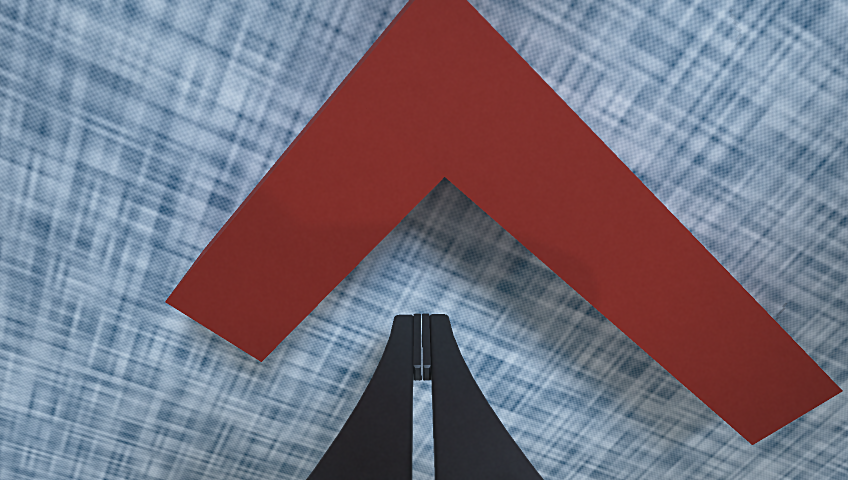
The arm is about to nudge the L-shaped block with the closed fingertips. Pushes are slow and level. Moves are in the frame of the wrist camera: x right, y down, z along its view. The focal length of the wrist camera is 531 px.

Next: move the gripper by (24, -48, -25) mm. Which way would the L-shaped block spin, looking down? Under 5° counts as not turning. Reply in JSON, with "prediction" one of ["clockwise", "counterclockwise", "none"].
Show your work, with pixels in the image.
The push goes from (421, 319) to (540, 101).
In the image, it goes mostly up.
The center of mass is at (519, 231). Projected to the push's height, it's at (523, 242).
The push's line passes left of the center of mass.
Pushing up, left of the center of mass, turns it clockwise.
Answer: {"prediction": "clockwise"}

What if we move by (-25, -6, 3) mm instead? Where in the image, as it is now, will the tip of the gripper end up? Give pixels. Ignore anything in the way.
(324, 295)

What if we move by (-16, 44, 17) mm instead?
(366, 465)
